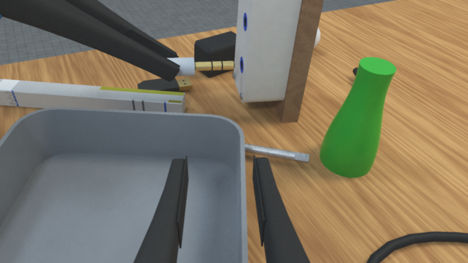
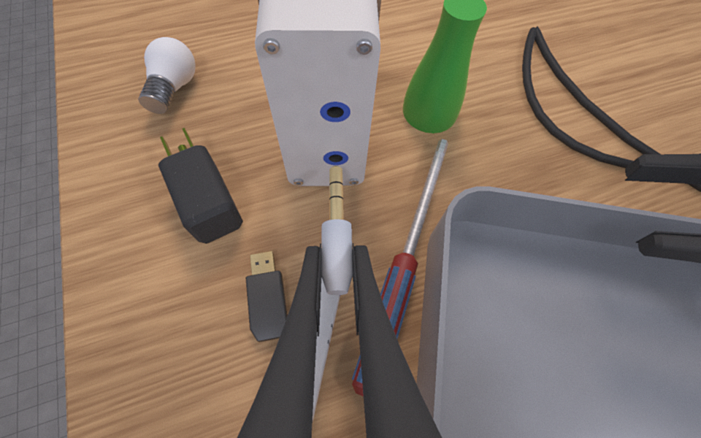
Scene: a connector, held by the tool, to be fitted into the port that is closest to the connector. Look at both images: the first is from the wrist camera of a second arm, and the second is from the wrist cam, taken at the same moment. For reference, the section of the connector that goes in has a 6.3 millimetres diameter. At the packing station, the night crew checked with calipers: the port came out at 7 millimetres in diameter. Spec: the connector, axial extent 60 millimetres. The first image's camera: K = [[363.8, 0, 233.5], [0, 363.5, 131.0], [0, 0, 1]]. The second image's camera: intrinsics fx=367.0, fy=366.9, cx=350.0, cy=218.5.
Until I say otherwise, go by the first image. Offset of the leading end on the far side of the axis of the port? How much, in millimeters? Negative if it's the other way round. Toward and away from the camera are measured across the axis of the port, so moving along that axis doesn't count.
0.0
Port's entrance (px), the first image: [241, 64]
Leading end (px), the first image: [234, 65]
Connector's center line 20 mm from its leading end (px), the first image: [207, 66]
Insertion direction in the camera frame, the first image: [0.98, -0.07, 0.18]
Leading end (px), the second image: [335, 168]
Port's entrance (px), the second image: [335, 158]
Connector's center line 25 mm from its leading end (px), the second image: [336, 215]
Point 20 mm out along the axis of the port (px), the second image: [336, 194]
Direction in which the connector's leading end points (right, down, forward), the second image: [-0.03, -0.91, 0.41]
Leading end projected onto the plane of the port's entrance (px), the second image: [335, 158]
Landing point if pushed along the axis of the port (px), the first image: [241, 64]
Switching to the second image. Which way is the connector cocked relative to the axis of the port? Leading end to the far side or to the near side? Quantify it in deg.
0°
